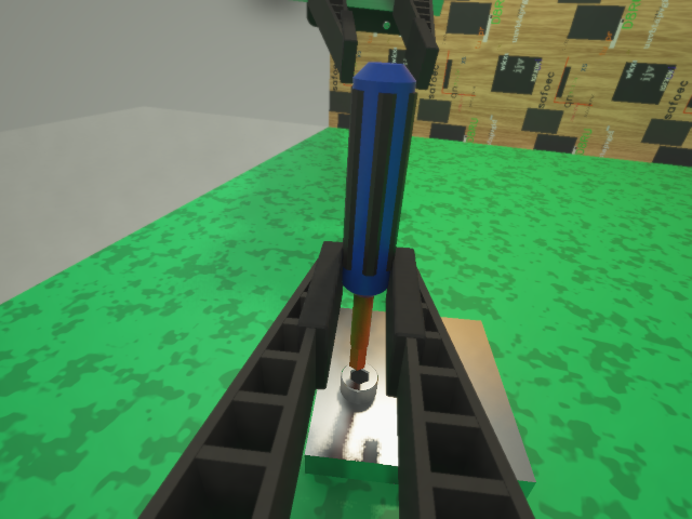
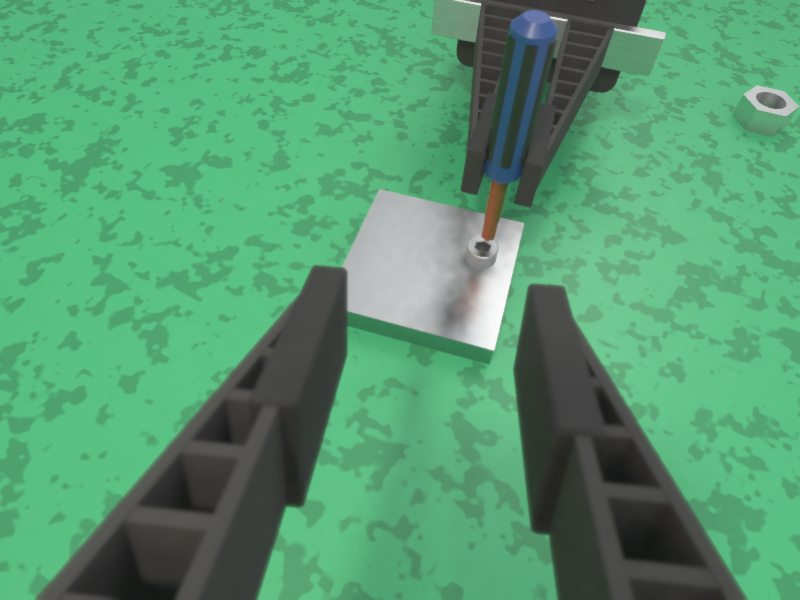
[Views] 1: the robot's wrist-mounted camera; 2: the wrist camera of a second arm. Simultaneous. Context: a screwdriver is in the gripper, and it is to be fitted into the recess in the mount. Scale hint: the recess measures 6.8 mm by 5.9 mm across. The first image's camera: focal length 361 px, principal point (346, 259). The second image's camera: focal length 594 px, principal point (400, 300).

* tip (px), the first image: (357, 364)
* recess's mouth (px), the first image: (359, 375)
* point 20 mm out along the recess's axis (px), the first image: (363, 333)
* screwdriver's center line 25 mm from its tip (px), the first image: (362, 307)
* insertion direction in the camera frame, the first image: [-0.04, 0.85, 0.52]
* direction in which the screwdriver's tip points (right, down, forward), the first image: [-0.05, 0.85, 0.52]
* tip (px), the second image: (488, 236)
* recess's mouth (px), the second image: (482, 246)
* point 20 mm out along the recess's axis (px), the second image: (490, 211)
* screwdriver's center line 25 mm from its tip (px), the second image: (498, 190)
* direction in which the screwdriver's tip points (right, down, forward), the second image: [-0.04, 0.61, 0.79]
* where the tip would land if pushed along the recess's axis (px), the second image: (485, 246)
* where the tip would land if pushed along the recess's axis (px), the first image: (356, 375)
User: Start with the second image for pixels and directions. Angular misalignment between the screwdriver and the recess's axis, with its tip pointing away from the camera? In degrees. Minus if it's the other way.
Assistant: 0
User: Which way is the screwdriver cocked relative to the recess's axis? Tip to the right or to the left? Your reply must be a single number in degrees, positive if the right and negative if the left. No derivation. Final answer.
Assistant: 0
